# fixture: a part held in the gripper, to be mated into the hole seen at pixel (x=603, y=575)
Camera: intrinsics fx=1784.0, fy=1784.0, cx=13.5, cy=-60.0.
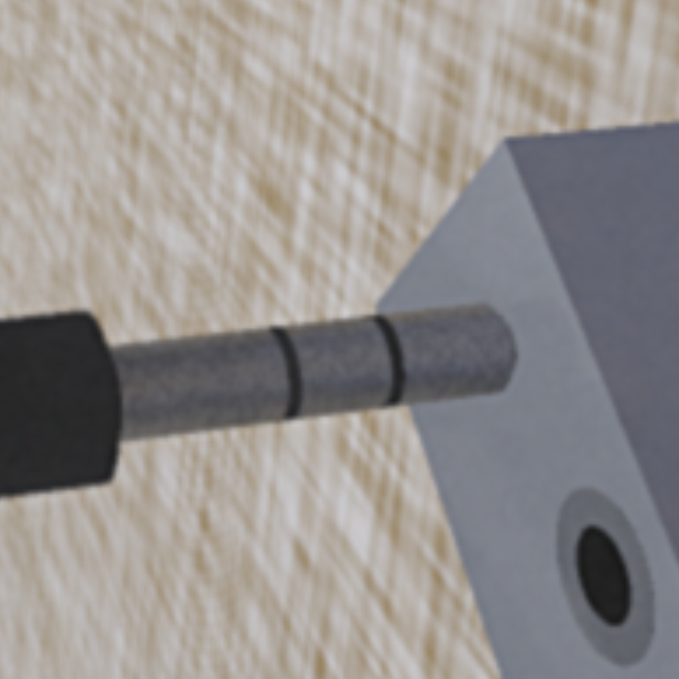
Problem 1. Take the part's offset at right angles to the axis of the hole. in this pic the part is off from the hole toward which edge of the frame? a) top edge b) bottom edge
a

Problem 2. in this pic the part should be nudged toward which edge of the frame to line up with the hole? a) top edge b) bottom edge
b
